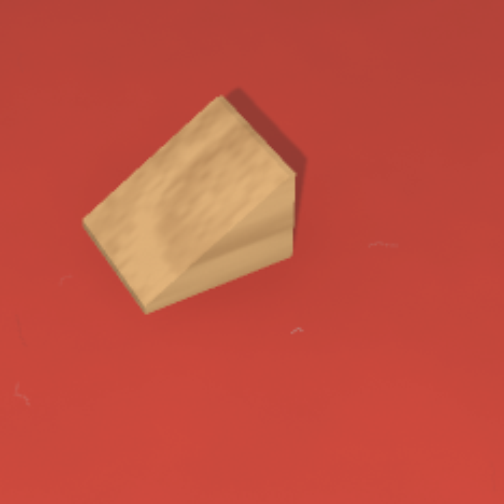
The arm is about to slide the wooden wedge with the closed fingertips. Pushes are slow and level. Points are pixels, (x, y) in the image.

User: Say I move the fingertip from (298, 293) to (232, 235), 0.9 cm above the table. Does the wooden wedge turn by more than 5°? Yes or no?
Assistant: No
